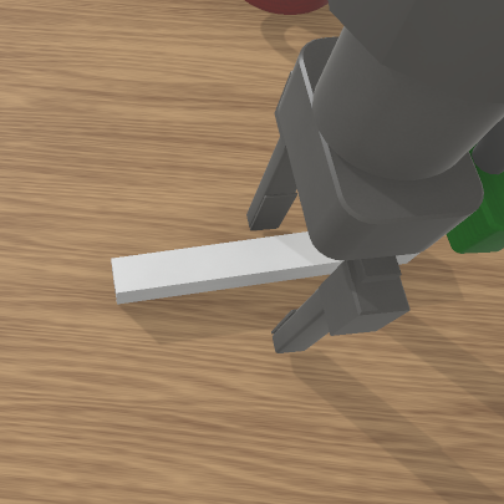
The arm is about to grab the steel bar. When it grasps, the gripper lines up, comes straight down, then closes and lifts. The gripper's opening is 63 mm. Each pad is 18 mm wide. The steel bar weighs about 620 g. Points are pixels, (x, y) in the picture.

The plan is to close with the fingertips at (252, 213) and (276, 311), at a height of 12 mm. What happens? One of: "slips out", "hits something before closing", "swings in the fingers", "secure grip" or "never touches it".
secure grip
